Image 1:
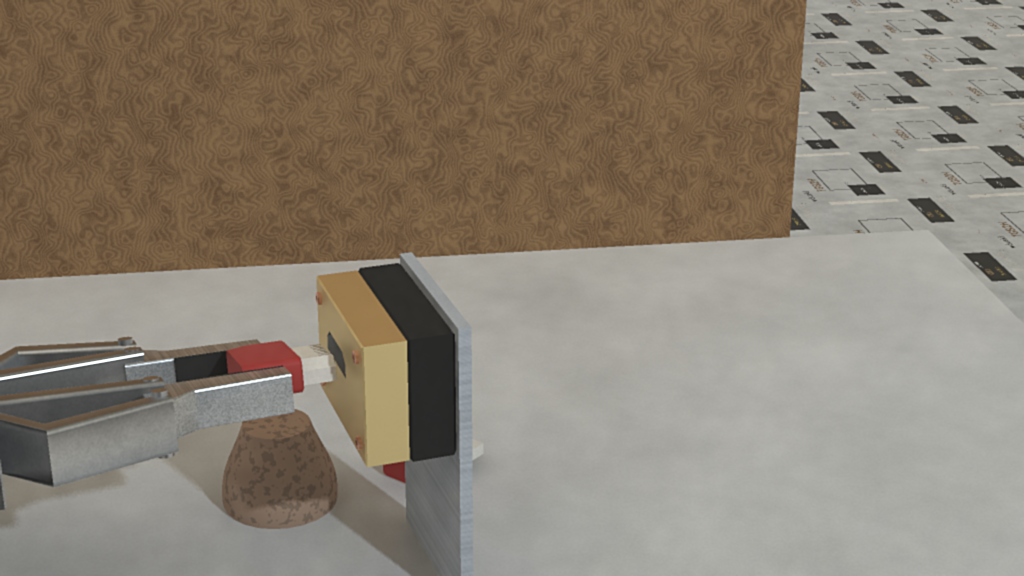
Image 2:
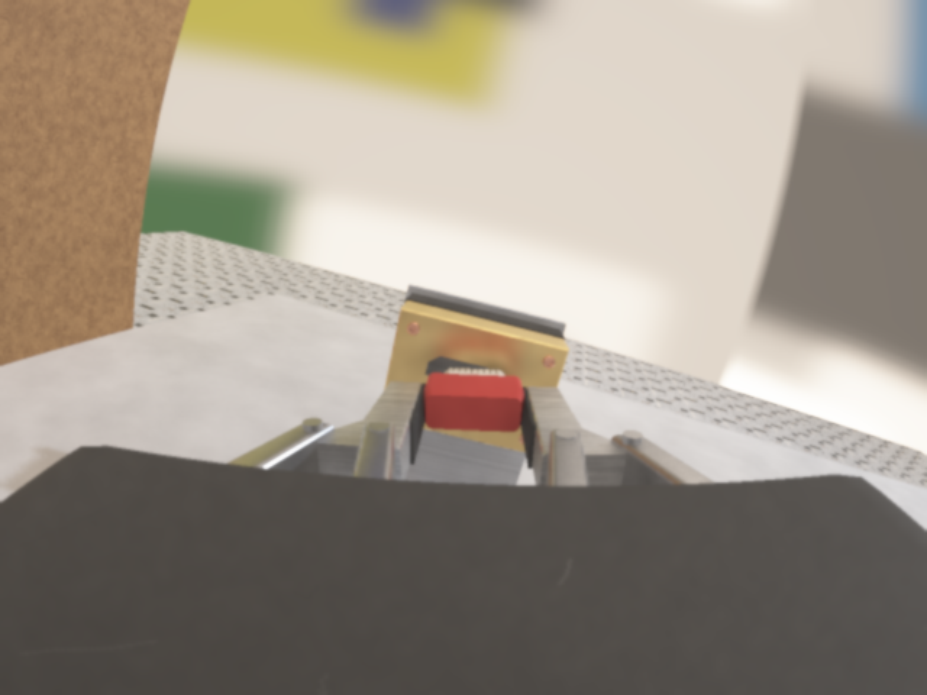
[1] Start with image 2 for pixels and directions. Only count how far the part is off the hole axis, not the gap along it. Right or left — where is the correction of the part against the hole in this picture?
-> Left
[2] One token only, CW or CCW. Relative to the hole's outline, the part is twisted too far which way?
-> CCW
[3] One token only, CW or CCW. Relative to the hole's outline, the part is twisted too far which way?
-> CCW
